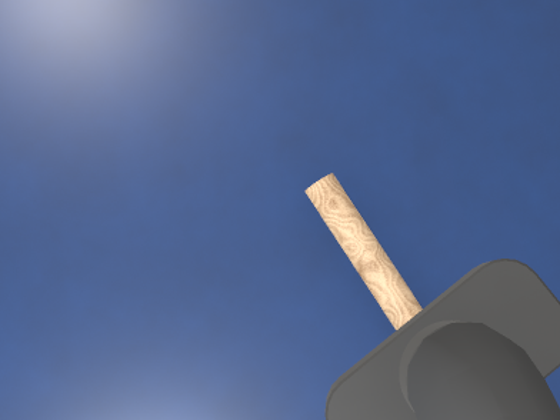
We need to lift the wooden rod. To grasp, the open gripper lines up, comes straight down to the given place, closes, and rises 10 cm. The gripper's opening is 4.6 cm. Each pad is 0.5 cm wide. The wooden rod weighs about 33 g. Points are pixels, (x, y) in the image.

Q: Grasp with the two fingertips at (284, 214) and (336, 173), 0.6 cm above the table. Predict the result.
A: It's held firmly, and lifts cleanly.
